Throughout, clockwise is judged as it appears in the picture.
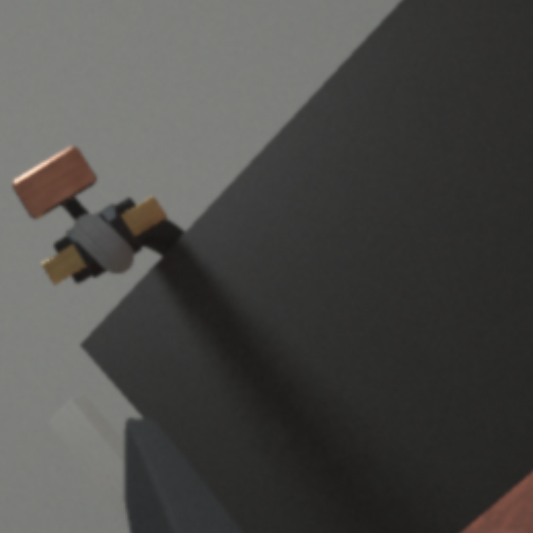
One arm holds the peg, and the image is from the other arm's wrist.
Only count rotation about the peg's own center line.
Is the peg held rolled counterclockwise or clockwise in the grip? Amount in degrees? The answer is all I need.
counterclockwise, 14°
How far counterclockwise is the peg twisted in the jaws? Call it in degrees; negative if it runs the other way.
+14
